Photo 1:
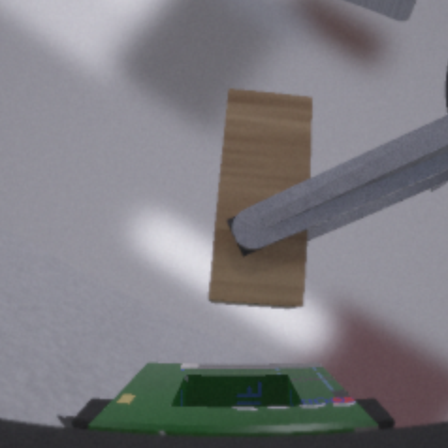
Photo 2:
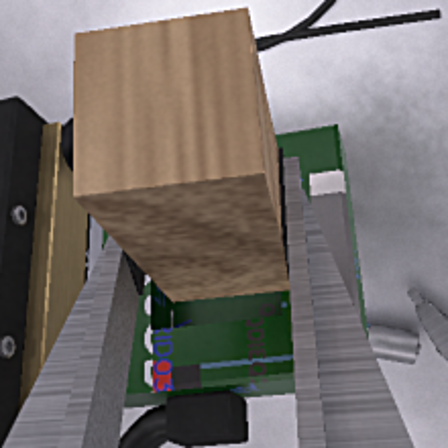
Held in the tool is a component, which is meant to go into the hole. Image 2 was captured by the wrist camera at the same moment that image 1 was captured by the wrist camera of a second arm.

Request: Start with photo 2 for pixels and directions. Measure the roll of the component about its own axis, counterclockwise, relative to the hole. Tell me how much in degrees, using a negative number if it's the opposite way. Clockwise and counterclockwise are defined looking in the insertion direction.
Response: 1
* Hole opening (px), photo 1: (236, 389)
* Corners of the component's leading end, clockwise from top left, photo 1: (207, 299), (303, 307), (289, 309), (210, 303)
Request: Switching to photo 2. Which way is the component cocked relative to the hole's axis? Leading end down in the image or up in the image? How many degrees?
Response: 5 deg up
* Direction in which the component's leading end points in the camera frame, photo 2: [0.17, 0.37, 0.92]
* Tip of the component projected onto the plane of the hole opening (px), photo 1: (252, 380)
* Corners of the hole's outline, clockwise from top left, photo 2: (151, 208), (273, 189), (282, 315), (150, 330)
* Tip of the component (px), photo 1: (252, 305)
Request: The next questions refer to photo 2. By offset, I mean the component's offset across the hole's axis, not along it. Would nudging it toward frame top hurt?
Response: No
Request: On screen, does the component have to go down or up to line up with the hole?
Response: Up
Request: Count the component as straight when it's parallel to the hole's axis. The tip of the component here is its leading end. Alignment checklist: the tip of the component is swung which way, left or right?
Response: left
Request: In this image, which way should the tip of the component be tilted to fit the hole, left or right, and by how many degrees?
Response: Right, 7 degrees
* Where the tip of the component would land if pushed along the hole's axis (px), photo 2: (254, 272)
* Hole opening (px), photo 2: (213, 258)
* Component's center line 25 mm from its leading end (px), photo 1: (259, 218)
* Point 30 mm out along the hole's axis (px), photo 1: (237, 275)
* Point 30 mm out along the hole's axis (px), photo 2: (170, 207)
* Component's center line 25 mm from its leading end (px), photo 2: (208, 193)
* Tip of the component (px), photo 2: (229, 237)
